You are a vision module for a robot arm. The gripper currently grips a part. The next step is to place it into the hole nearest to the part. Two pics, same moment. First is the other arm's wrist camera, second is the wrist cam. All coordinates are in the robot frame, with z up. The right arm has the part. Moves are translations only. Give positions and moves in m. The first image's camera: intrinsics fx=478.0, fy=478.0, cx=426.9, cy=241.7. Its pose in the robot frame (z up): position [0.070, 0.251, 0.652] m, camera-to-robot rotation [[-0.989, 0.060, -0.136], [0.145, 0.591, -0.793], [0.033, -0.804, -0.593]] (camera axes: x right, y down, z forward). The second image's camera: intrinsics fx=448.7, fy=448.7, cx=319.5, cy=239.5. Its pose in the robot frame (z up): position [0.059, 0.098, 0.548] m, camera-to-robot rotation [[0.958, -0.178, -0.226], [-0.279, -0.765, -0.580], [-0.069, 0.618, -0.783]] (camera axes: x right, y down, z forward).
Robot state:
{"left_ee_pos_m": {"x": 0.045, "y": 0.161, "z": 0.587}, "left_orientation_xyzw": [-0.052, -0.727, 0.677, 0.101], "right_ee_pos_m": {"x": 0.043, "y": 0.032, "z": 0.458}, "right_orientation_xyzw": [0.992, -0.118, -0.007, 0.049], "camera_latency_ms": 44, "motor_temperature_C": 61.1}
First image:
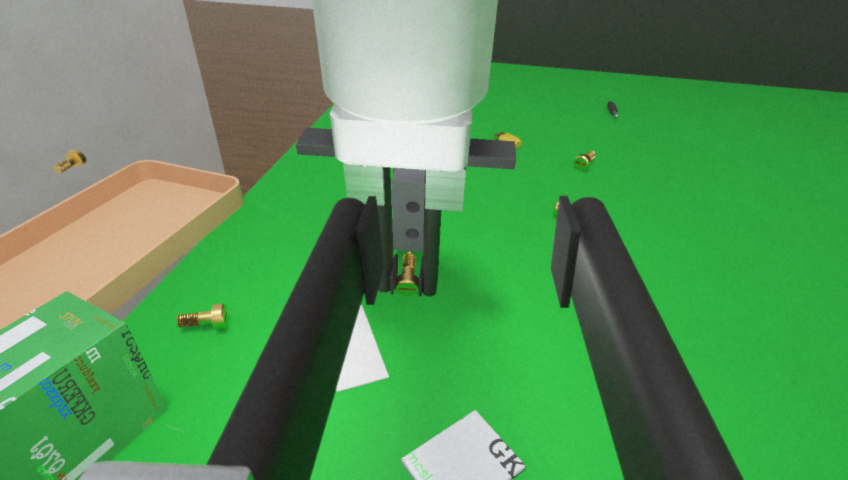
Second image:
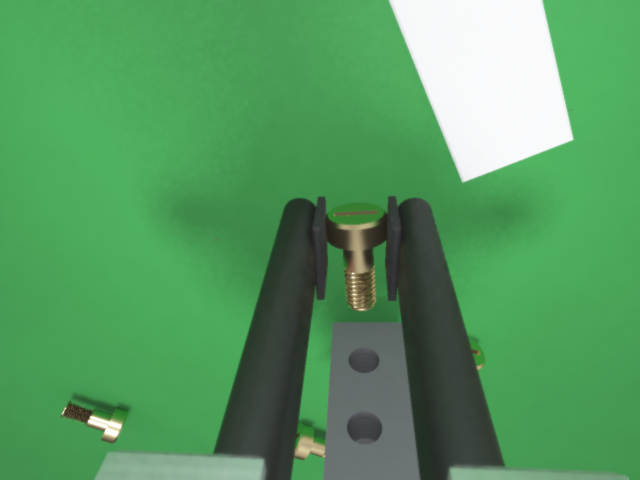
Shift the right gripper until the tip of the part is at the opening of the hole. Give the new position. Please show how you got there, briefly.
Now at {"x": 0.043, "y": 0.032, "z": 0.458}
Move by {"x": -0.004, "y": -0.022, "z": 0.001}
x: 0.043 - 0.004 = 0.039
y: 0.032 - 0.022 = 0.010
z: 0.458 + 0.001 = 0.459
Answer: {"x": 0.039, "y": 0.010, "z": 0.459}
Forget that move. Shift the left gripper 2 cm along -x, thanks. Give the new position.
{"x": 0.025, "y": 0.161, "z": 0.587}
